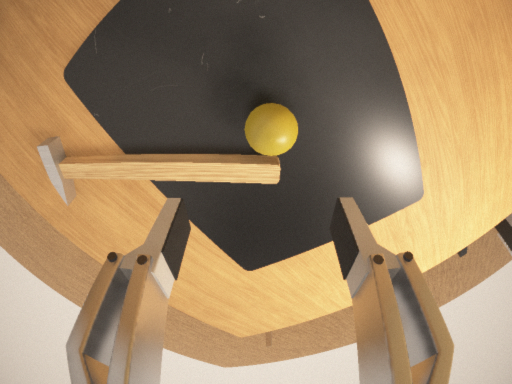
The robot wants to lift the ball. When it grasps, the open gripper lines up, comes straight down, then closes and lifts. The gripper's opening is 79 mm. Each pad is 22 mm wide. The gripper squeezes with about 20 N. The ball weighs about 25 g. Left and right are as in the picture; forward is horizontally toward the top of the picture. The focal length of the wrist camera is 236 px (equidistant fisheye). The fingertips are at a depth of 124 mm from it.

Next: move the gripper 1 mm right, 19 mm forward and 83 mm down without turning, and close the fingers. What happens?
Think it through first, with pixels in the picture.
Open fingertips: (211, 124) and (311, 123)
Their height above the table: 25 mm
Way in: clear.
The fingers overlap it by 18 mm from their tips.
Width at the pads: 41 mm
Once gripped, the pads press on it about 10° from head-on.
Weight: about 25 g
Center of mass: (271, 129), 7 mm horizontally from the middle of where it's gripped
The pads can hold that.
Answer: It's held firmly, and lifts cleanly.

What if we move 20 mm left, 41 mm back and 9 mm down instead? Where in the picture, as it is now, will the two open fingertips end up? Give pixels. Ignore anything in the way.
(174, 247) and (288, 249)

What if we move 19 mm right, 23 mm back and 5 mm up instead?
(224, 248) and (355, 245)

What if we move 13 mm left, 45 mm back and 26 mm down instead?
(190, 234) and (295, 235)

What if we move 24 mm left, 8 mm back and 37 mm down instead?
(169, 185) and (282, 185)

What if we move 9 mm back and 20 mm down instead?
(197, 202) and (322, 202)

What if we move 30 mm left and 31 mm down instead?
(156, 182) and (275, 181)

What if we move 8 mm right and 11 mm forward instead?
(198, 198) and (351, 197)

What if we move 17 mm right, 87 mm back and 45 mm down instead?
(234, 250) and (319, 249)
